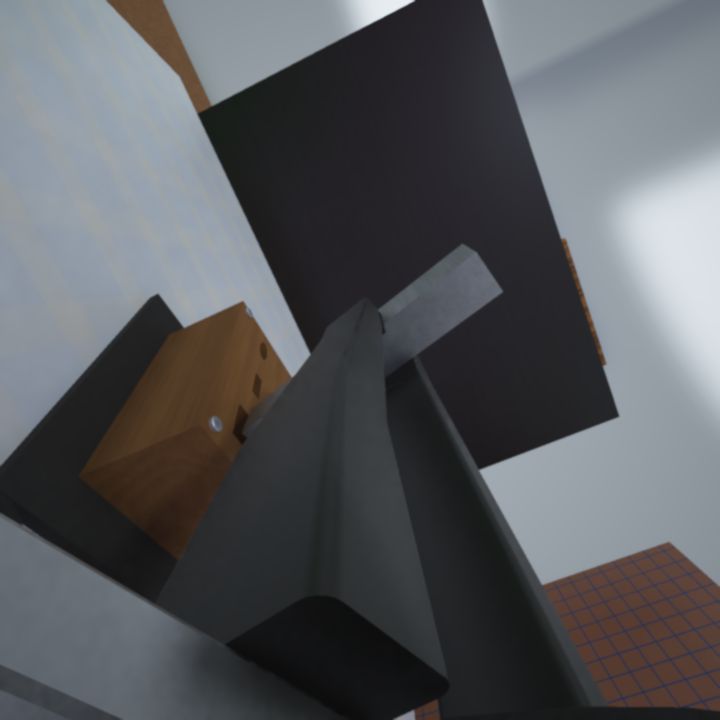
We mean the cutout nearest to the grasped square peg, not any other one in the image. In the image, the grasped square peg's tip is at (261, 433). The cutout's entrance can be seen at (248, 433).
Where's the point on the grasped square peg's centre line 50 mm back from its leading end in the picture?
(363, 356)
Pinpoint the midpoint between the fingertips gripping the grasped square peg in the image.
(374, 345)
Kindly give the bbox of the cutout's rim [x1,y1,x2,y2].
[232, 403, 262, 464]
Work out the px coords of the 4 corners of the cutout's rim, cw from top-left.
(239, 403), (262, 433), (257, 464), (232, 432)
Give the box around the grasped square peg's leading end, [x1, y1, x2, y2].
[241, 409, 278, 459]
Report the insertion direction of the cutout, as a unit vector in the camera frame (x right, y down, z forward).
[-0.92, 0.39, 0.11]
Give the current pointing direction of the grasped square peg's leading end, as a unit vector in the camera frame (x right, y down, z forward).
[-0.77, 0.59, 0.24]
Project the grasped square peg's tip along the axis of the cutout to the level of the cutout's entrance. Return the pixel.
(247, 439)
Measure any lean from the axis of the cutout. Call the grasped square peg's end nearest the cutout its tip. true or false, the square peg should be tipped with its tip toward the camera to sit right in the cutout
true
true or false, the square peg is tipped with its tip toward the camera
false
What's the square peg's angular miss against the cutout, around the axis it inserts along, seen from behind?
7 degrees clockwise
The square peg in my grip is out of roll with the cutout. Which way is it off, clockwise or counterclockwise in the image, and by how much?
Clockwise, by 7°.
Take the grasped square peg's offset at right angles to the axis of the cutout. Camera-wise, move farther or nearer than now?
Farther
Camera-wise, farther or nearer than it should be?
Nearer
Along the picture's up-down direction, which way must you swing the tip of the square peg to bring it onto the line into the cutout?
Upward
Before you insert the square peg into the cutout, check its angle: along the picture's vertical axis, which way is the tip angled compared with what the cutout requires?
Down
